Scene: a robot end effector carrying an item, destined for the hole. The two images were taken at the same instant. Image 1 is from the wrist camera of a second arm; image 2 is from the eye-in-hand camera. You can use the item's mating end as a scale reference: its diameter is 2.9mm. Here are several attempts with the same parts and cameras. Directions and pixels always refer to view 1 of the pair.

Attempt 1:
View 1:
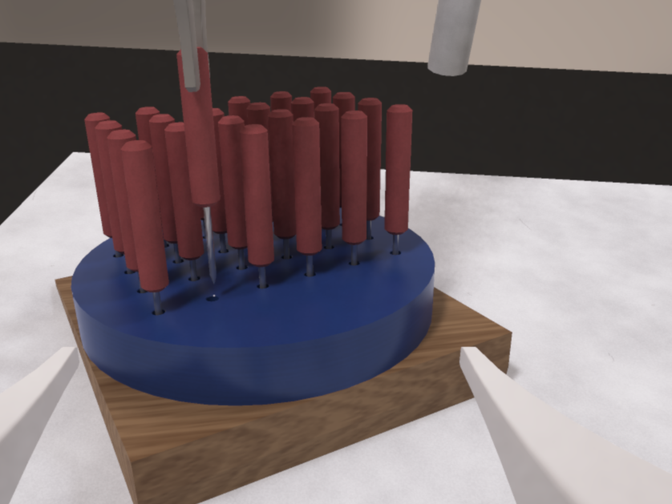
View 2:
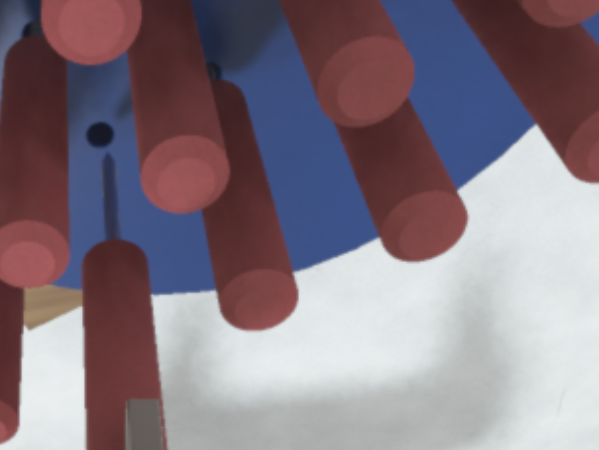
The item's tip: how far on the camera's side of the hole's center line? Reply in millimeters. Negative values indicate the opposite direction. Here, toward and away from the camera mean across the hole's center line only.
0
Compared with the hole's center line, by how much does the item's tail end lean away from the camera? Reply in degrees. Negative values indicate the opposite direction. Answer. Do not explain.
0.1
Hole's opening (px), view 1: [212, 298]

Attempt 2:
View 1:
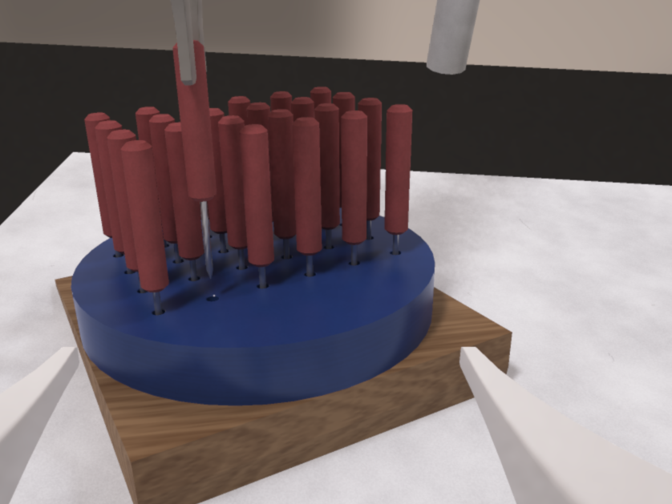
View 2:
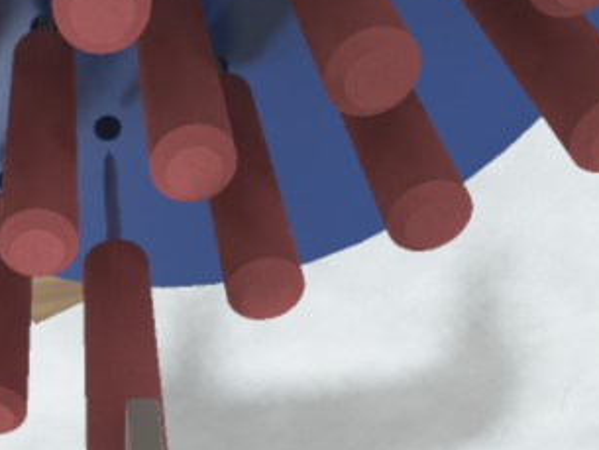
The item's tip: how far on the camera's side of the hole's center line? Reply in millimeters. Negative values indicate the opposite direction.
0
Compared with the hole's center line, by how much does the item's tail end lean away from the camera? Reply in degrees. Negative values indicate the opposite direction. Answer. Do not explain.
0.0
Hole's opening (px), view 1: [212, 298]

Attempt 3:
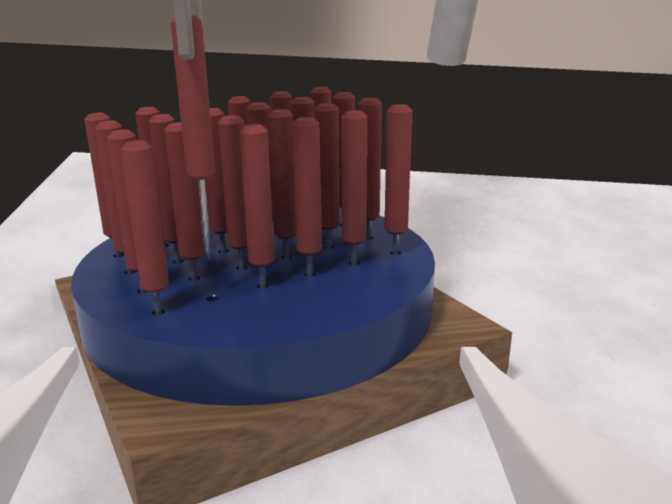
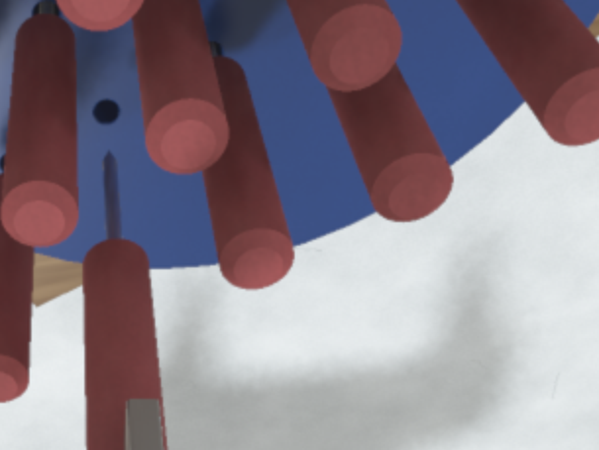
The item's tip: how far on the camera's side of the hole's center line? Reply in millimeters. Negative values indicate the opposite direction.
-1
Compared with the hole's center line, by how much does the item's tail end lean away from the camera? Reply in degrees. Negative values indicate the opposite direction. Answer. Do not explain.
-0.1
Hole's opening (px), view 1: [212, 298]
